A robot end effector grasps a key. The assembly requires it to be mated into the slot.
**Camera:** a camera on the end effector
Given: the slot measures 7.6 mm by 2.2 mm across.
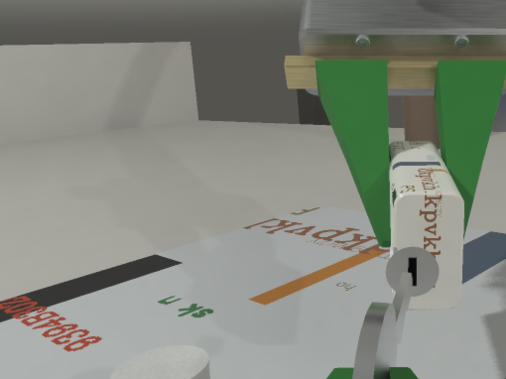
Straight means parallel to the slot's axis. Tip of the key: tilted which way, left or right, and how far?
10° to the right
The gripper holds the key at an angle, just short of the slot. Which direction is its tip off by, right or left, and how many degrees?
Right, 10 degrees
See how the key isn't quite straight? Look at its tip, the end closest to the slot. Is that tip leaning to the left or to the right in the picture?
Right
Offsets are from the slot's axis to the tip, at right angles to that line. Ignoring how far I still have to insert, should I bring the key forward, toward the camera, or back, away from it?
I should bring it back.
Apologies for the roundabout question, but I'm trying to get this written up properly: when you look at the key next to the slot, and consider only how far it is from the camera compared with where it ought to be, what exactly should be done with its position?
Move it farther from the camera
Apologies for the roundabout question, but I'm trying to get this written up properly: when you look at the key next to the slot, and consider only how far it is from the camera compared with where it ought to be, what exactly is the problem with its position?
It's too close to the camera
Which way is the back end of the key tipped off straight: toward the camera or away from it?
The back end is tipped toward the camera.
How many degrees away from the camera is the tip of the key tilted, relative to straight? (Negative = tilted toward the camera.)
3°
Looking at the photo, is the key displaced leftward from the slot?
Yes
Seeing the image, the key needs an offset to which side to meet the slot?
The right
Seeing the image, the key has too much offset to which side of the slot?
The left
